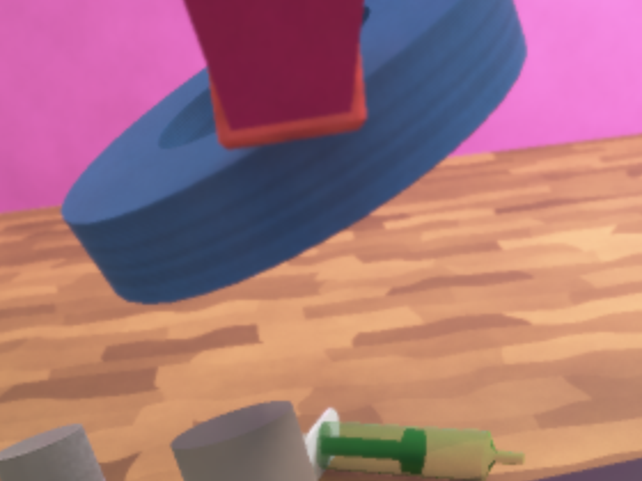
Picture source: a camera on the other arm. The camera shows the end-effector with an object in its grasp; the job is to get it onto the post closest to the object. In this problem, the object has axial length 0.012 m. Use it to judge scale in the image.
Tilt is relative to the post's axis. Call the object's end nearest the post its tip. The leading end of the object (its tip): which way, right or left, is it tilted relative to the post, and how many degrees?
Right, 12°
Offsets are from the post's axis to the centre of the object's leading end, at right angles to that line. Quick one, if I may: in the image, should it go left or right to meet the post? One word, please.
left
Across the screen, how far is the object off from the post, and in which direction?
22 mm to the right
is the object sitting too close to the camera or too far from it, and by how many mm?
too close to the camera, 7 mm
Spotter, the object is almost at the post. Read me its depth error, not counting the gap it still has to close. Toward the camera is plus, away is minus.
+7 mm
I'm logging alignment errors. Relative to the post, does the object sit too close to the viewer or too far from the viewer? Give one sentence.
It sits too close to the viewer.
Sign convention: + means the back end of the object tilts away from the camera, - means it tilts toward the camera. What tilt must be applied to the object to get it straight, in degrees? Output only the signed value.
+17
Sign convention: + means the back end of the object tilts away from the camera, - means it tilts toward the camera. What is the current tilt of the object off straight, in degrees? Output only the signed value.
-17
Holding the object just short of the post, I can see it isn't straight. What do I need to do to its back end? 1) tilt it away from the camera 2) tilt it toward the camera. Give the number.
1
